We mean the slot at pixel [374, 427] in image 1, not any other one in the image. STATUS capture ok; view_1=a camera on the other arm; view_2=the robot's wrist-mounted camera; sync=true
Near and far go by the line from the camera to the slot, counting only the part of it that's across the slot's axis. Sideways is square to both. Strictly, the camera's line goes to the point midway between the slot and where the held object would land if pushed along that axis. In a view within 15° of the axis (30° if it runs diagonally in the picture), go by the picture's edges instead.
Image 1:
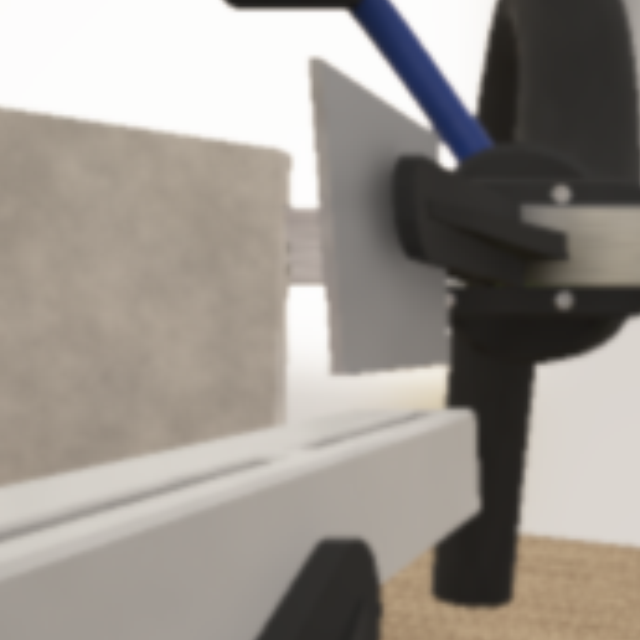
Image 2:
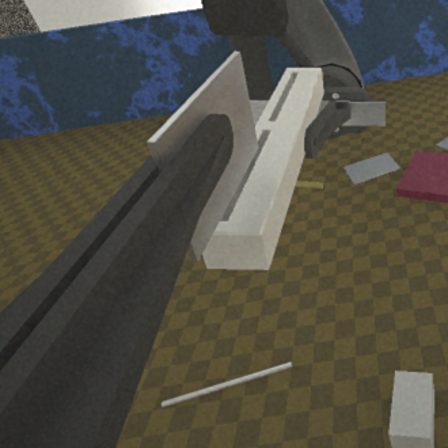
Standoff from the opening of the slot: 8 mm
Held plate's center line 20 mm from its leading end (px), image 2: (220, 153)
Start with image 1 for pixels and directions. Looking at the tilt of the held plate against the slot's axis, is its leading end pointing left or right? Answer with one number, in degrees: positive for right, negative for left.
0
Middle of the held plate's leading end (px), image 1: (399, 370)
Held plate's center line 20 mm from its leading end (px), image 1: (393, 260)
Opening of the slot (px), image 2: (248, 168)
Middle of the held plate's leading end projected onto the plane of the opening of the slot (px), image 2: (235, 210)
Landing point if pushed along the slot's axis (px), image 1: (402, 414)
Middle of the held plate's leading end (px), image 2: (231, 194)
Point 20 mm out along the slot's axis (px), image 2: (240, 131)
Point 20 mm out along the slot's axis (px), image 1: (365, 302)
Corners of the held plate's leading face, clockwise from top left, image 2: (253, 148), (258, 148), (199, 260), (192, 260)
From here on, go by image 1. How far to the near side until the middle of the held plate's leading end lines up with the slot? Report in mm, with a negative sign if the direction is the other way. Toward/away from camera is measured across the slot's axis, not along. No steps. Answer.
+29
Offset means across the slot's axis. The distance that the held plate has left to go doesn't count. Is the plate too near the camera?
No
